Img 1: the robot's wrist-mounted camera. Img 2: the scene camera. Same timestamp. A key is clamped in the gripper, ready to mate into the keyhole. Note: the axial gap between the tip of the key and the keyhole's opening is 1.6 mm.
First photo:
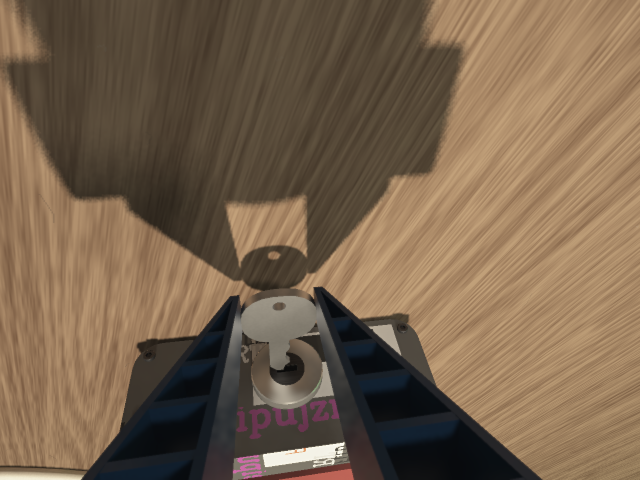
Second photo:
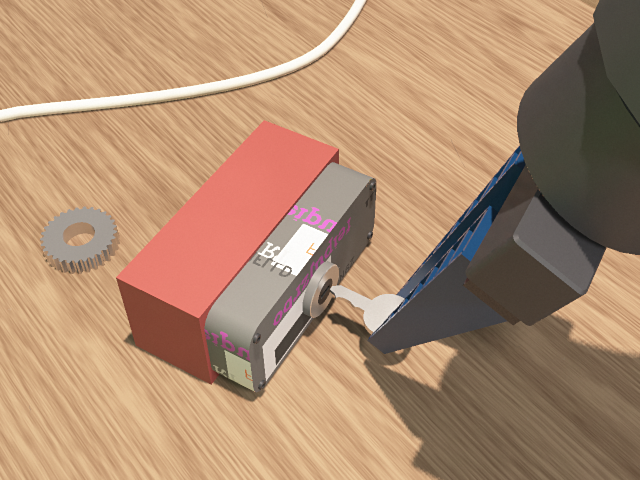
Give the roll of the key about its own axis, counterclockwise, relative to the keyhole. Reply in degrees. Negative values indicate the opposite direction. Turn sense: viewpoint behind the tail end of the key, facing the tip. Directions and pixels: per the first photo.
1
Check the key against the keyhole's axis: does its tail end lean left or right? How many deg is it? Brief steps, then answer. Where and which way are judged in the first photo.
Tip at (280, 367)
30 mm back along its center line: (279, 318)
If it were straight, that would be at (276, 319)
The difference has a component of 2.4 px right
At about 3.23 px/mm, that's 2.4 / 3.23 = 0.7 mm
Its tail end leans asin(0.7 / 30) = 1° that way, so its tip points left
So: Right, 1°
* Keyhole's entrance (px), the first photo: (287, 368)
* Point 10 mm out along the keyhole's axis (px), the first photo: (286, 354)
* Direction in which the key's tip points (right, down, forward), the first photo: [-0.06, 0.73, 0.68]
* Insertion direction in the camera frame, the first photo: [-0.03, 0.72, 0.69]
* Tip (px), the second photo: (331, 289)
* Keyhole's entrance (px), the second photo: (325, 291)
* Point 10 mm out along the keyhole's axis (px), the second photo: (344, 300)
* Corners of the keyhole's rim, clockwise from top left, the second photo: (329, 284), (329, 287), (321, 299), (321, 295)
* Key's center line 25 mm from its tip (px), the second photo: (379, 312)
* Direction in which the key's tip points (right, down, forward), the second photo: [-0.85, -0.39, 0.35]
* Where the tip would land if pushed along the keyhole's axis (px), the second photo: (328, 287)
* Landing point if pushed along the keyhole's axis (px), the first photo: (280, 369)
